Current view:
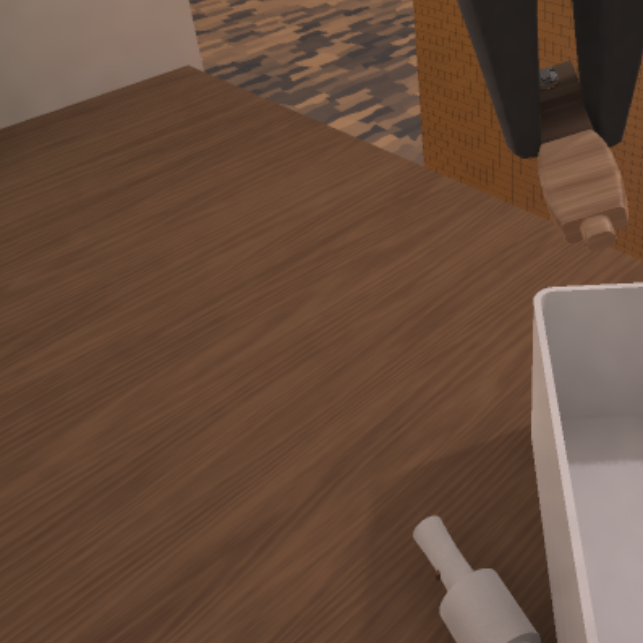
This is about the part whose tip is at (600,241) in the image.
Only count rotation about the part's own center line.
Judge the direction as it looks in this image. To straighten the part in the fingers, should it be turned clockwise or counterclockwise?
Clockwise
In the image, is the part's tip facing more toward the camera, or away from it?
Toward
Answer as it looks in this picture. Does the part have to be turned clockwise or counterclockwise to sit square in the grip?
Clockwise
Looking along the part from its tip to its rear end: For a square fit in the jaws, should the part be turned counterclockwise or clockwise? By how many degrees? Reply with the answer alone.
Clockwise, 16°
